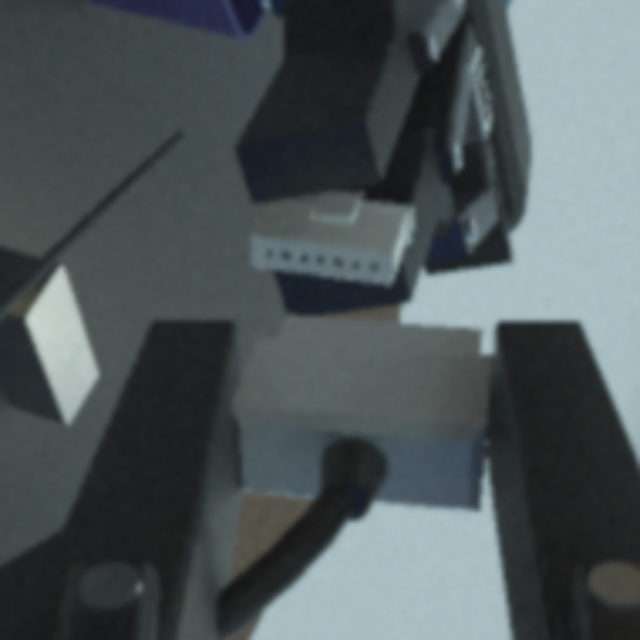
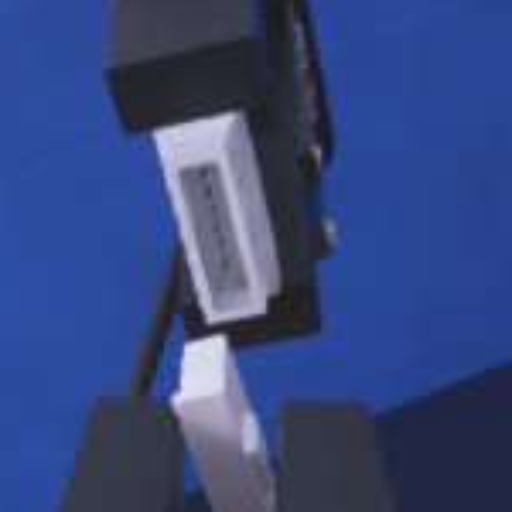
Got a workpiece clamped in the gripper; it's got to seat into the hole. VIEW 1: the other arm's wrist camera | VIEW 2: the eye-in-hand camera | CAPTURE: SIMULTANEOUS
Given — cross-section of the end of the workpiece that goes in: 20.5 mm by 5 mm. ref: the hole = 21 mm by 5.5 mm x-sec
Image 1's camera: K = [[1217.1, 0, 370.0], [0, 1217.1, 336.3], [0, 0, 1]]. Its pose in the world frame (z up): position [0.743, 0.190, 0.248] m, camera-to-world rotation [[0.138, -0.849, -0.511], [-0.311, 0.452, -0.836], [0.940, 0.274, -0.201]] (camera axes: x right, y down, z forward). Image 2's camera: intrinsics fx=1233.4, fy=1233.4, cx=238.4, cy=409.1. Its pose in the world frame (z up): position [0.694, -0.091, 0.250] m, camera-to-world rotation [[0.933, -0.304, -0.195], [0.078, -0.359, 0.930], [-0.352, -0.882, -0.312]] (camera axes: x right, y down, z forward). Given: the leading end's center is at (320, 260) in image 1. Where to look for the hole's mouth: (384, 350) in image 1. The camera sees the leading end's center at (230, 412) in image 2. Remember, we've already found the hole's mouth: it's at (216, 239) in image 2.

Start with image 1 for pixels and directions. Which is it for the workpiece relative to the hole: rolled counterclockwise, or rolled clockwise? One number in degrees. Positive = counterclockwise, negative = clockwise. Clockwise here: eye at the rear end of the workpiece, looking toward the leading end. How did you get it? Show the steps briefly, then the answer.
Across its leading end, its midline runs from (249, 251) to (393, 269)
Matched to the hole, that would run from (249, 255) to (393, 265)
So it's rolled about 4° counterclockwise
So: 4
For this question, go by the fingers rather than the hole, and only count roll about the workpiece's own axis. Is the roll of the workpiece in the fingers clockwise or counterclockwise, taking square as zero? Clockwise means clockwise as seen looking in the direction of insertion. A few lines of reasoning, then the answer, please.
Across its leading end, its midline runs from (249, 251) to (393, 269)
Square in the fingers, that would run from (252, 271) to (391, 249)
So it's rolled about 18° counterclockwise
So: Counterclockwise
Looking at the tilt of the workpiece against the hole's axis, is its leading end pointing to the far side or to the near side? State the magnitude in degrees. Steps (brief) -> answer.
Leading end at (320, 260)
10 mm back along its center line: (333, 229)
If it were straight, that would be at (332, 230)
The difference has a component of 1.0 px to the near side
At about 6.11 px/mm, that's 1.0 / 6.11 = 0.2 mm
Its rear end leans asin(0.2 / 10) = 1° that way, so its leading end points to the far side
So: 1 degree to the far side
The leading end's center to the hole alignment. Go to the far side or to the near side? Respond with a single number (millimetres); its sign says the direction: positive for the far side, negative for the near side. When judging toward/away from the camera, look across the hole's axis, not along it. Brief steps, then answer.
Image 1: leading end at (320, 260), hole at (384, 350)
Image 2: leading end at (230, 412), hole at (216, 239)
Let g be the gap along the axis, d the offset away from image 1's camera, and s the offset to the right in image 1
s ≈ -11.4 mm
In image 1 it looks 10.1 mm out along the axis: 0.52 g - 0.85 d - 0.06 s = 10.1
In image 2 it looks 20.2 mm out along the axis: 0.39 g + 0.51 d - 0.77 s = 20.2
Solving: g = 24.3 mm, d = 3.8 mm
So: -3.8
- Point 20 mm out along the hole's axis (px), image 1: (403, 276)
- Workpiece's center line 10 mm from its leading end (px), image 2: (229, 456)
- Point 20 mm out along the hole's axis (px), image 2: (211, 306)
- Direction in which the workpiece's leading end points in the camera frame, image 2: [0.01, -0.49, 0.87]
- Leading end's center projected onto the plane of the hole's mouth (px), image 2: (233, 320)
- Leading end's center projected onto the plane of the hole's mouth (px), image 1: (286, 347)
